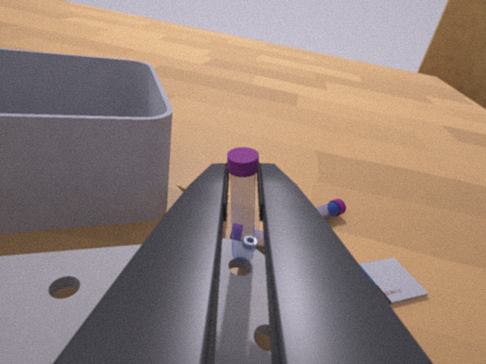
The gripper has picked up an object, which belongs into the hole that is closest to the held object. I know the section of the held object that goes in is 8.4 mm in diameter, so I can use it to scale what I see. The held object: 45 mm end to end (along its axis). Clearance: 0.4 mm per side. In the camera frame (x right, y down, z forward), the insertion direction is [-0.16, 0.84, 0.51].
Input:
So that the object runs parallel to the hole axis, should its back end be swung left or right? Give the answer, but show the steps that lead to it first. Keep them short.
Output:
Tip at (242, 255)
30 mm back along its center line: (242, 194)
If it were straight, that would be at (257, 192)
The difference has a component of 13.3 px left
At about 2.91 px/mm, that's 13.3 / 2.91 = 4.6 mm
Its back end leans asin(4.6 / 30) = 9° that way, so its tip points right
=> Right

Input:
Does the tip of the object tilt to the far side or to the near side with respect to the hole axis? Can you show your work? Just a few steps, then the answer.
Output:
Tip at (242, 255)
30 mm back along its center line: (242, 194)
If it were straight, that would be at (257, 192)
The difference has a component of 3.7 px to the near side
At about 1.56 px/mm, that's 3.7 / 1.56 = 2.4 mm
Its back end leans asin(2.4 / 30) = 5° that way, so its tip points to the far side
=> Far side

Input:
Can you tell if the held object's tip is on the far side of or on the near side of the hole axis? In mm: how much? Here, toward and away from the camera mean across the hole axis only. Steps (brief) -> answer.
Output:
Tip at (242, 255), hole at (240, 266)
Gap along the axis ≈ 2.2 mm
Pushed straight in, it lands at (242, 259)
Its miss has a component of 7.2 px to the far side
Scale that way ≈ 1.84 px/mm
Offset = 7.2 / 1.84 = 3.9 mm
=> Far side, 3.9 mm
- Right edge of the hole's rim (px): (251, 269)
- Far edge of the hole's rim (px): (241, 258)
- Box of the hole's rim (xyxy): [228, 258, 251, 275]
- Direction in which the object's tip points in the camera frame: [0.00, 0.83, 0.56]
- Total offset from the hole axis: 3.9 mm
